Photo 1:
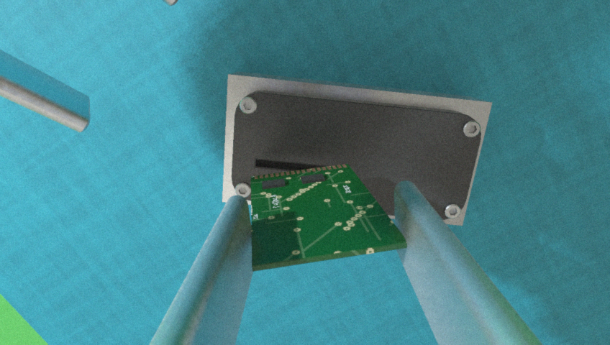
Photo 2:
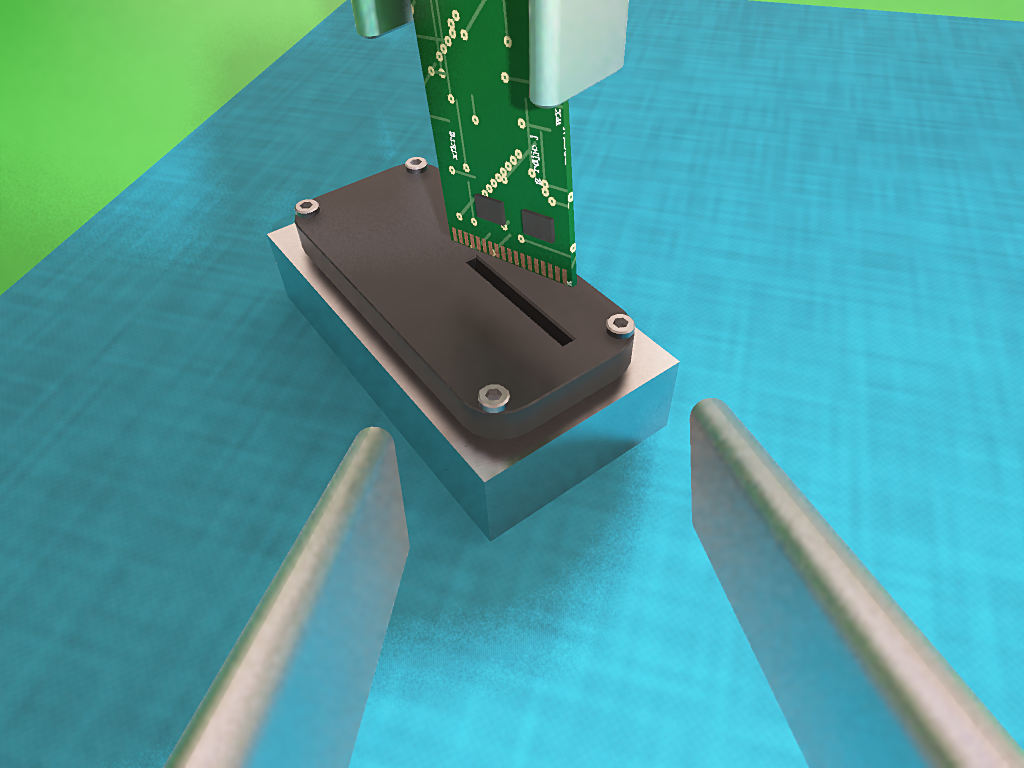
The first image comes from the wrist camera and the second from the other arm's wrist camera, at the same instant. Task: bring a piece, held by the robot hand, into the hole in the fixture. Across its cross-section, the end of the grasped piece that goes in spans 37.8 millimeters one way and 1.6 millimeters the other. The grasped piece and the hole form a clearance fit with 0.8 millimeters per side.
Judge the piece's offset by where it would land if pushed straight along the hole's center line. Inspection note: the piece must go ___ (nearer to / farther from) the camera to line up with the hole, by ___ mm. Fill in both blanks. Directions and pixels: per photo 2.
Farther from, 1.9 mm
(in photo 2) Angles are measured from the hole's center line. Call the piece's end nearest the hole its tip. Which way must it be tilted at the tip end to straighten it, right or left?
left
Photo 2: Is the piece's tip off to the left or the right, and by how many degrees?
The right, 4°
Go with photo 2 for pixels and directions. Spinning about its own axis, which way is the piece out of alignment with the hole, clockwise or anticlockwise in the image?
It's out anticlockwise.
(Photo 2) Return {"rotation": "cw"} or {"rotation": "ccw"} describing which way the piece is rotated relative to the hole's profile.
{"rotation": "ccw"}
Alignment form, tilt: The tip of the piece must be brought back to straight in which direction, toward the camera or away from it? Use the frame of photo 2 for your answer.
The tip must be brought back 7° away from the camera.
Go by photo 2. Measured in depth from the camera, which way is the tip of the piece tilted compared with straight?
Toward the camera
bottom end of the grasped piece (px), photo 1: (299, 171)
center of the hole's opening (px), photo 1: (302, 167)
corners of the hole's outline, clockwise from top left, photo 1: (255, 159), (349, 169), (348, 176), (255, 166)
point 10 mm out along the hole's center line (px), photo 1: (301, 175)
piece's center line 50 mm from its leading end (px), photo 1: (322, 232)
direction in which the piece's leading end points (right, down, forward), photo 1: [-0.13, -0.33, 0.94]
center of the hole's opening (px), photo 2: (516, 297)
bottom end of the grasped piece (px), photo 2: (510, 261)
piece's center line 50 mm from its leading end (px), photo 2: (483, 25)
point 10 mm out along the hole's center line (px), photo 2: (515, 264)
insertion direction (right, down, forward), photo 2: [0.03, 0.68, 0.74]
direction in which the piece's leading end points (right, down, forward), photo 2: [0.10, 0.76, 0.64]
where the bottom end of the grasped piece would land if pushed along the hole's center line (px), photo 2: (511, 302)
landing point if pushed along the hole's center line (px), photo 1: (300, 162)
